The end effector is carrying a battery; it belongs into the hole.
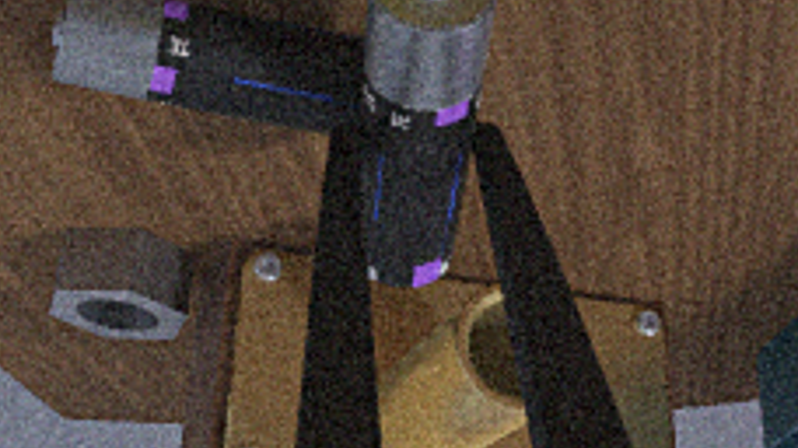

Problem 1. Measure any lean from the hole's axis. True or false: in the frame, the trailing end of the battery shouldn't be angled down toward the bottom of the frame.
False
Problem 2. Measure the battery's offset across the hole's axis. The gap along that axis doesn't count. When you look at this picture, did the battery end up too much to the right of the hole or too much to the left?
left
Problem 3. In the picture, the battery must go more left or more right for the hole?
More right
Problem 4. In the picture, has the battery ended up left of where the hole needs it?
Yes
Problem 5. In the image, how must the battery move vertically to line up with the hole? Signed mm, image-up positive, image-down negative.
-7.3 mm
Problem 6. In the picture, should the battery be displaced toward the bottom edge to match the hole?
Yes
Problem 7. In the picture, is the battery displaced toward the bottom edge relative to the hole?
No
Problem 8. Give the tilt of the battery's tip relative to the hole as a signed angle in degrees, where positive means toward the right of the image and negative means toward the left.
+16°
